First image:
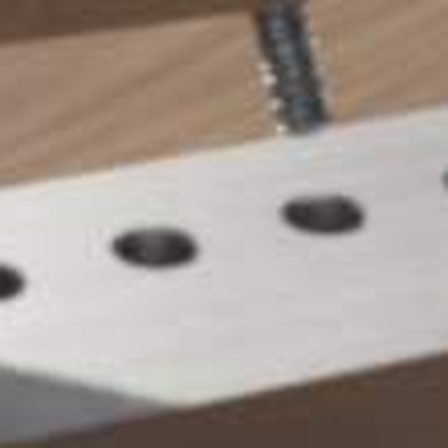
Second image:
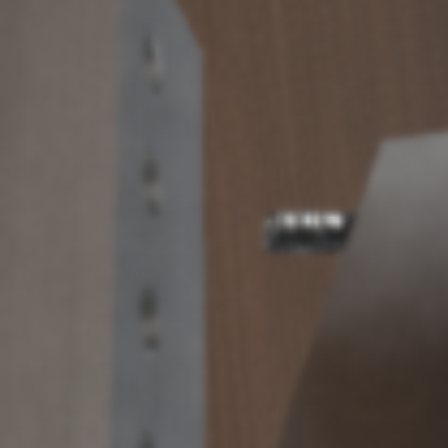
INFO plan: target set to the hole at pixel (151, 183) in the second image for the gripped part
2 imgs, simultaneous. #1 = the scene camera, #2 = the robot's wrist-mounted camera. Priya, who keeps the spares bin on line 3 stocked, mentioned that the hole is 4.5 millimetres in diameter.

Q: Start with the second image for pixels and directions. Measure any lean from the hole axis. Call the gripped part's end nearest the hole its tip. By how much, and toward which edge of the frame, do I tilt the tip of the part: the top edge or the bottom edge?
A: 8° toward the bottom edge
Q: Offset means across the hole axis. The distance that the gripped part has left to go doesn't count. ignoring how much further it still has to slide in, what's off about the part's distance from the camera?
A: it's too far
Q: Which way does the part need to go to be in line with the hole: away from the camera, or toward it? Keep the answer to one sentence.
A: It needs to go toward the camera.
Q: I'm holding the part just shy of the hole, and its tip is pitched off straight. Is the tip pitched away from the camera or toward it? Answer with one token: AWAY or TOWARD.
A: AWAY
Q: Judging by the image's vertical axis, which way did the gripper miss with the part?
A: Down
